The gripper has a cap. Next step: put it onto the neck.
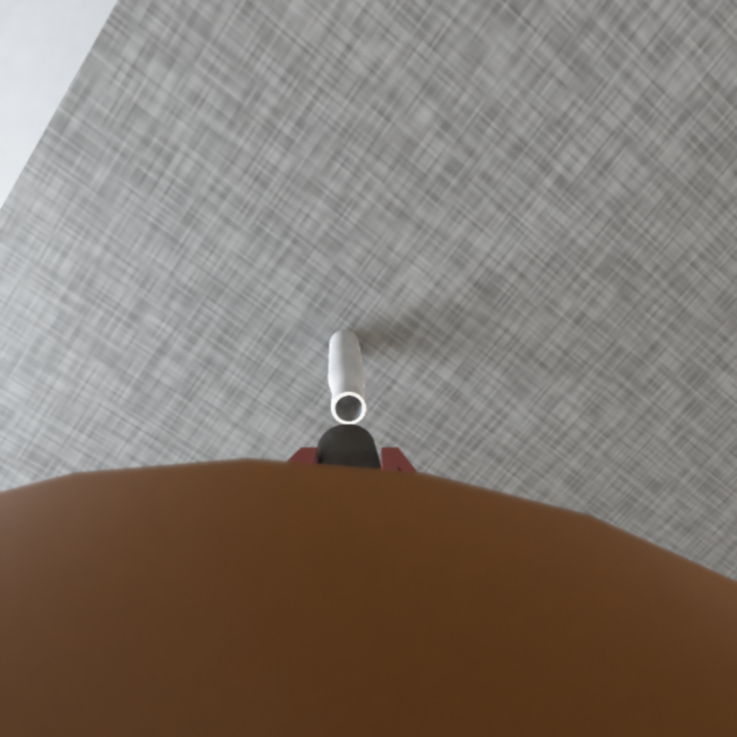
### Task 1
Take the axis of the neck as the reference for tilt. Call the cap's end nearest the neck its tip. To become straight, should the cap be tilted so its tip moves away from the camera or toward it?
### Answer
It should be tilted so its tip moves away from the camera.
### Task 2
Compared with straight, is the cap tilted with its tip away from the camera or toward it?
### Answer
It's tilted with its tip toward the camera.
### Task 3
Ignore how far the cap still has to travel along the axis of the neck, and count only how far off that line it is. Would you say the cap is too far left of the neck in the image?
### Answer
Yes
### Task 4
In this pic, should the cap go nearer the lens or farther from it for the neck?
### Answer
Nearer
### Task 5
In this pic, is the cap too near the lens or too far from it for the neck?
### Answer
Too far
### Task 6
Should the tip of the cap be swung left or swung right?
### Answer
It should be swung right.
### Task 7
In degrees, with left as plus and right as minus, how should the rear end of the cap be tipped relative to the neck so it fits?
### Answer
+4°
